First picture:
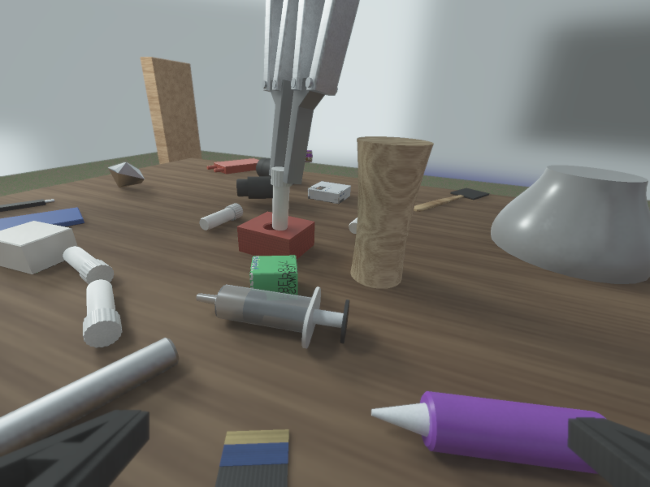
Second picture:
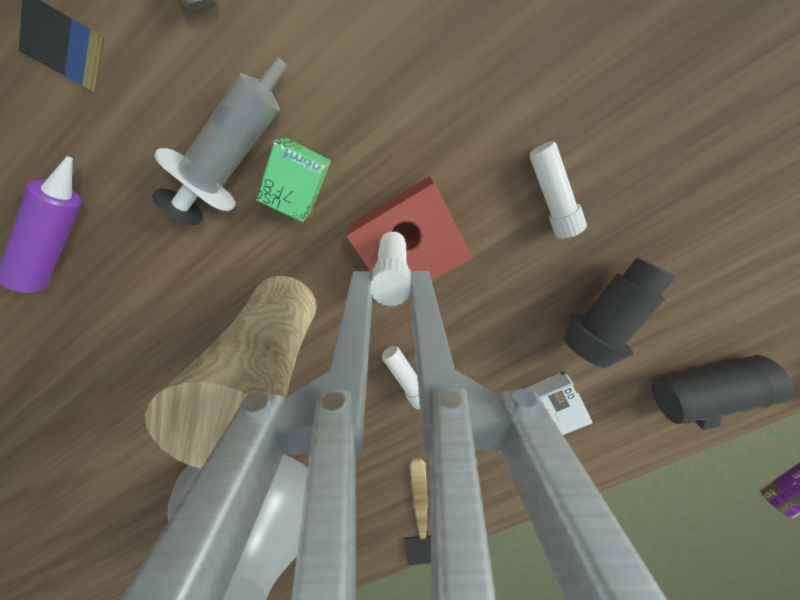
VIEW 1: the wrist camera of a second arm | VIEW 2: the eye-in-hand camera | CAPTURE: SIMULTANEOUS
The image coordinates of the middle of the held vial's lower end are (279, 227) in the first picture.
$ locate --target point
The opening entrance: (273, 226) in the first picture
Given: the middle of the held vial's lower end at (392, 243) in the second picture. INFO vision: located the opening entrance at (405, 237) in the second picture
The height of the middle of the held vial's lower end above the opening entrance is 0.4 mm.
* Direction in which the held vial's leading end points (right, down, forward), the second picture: [0.00, -0.51, 0.86]
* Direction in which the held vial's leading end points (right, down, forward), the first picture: [-0.09, 0.91, 0.41]
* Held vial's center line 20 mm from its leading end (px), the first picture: (280, 199)
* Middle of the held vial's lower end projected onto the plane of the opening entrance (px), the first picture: (279, 228)
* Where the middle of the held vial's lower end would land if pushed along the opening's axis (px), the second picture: (392, 242)
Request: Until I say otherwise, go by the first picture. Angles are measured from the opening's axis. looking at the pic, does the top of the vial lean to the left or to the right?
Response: right
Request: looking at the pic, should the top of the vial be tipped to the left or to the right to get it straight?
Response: left
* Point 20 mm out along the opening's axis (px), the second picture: (408, 253)
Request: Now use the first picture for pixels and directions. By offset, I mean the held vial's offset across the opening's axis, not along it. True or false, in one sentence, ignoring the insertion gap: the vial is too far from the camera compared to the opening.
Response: False, it is not too far from the camera.
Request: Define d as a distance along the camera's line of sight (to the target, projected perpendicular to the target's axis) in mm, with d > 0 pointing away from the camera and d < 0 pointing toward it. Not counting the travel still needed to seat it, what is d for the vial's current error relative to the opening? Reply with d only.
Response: -3.9
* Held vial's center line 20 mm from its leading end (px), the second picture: (391, 262)
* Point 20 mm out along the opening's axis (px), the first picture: (272, 198)
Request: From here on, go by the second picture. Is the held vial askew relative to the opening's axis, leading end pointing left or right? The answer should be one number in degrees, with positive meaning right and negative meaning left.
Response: +2
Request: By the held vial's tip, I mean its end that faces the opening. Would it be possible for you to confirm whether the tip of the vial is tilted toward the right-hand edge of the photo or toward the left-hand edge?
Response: It is tilted toward the right-hand edge.
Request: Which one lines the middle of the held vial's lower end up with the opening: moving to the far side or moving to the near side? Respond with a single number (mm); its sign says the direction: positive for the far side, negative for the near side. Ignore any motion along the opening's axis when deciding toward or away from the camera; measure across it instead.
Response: -1.9
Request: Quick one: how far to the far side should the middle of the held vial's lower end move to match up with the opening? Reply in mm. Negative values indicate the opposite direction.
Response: -1.9
